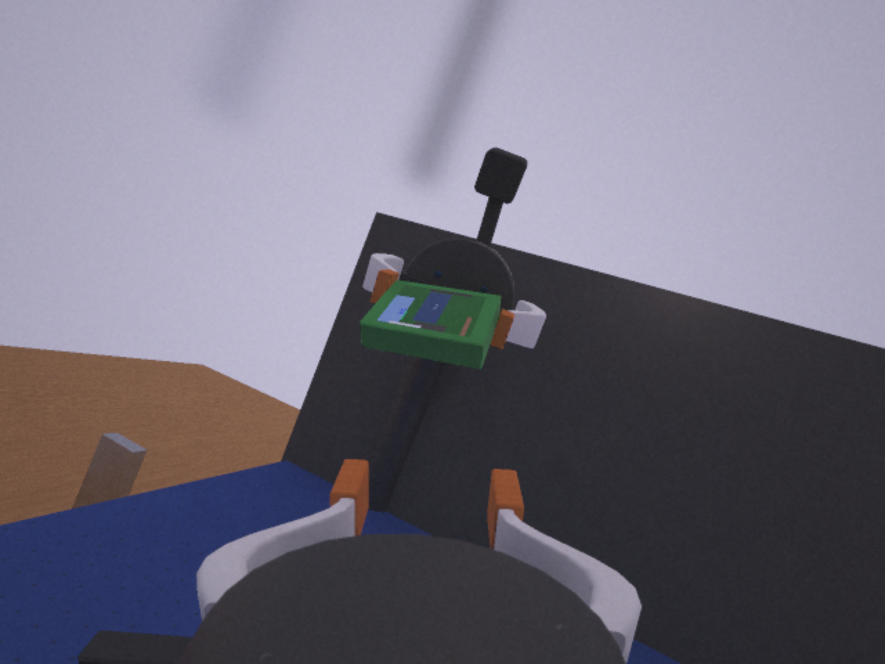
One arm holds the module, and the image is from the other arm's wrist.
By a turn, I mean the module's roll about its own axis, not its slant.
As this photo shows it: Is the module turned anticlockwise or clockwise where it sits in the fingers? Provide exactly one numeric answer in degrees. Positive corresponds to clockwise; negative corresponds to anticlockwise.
-12
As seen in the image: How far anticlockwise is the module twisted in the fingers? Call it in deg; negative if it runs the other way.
12
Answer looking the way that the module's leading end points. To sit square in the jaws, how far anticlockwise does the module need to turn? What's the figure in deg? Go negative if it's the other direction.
12
